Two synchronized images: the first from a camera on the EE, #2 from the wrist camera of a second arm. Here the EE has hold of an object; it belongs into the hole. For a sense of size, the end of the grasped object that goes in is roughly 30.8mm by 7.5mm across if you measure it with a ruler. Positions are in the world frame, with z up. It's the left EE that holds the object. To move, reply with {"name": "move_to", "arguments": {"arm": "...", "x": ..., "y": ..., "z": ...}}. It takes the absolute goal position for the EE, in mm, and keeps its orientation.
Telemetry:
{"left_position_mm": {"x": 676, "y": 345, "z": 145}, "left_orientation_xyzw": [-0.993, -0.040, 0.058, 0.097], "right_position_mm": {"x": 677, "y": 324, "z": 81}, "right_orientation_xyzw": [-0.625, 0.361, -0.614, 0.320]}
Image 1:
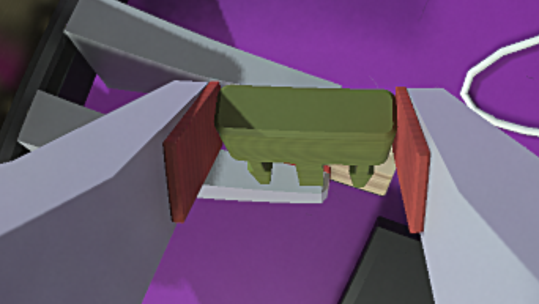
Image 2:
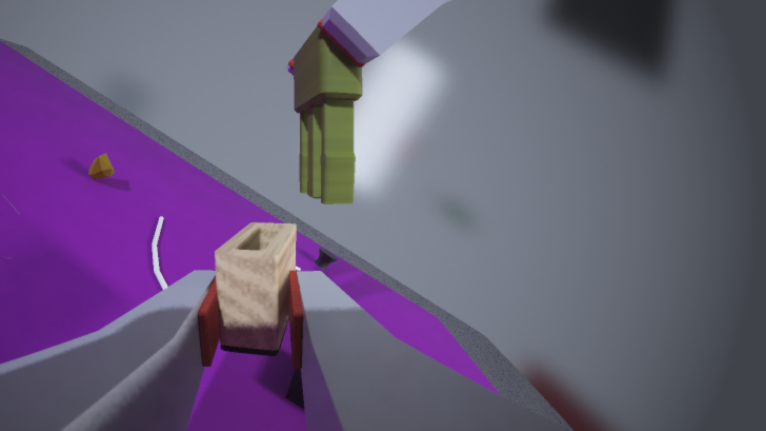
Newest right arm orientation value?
[-0.625, 0.361, -0.614, 0.320]

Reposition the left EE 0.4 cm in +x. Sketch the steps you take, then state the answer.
Now at {"x": 676, "y": 345, "z": 145}
Move by {"x": 4, "y": 0, "z": 0}
x: 676 + 4 = 680
y: 345 + 0 = 345
z: 145 + 0 = 145
So: {"name": "move_to", "arguments": {"arm": "left", "x": 680, "y": 345, "z": 145}}
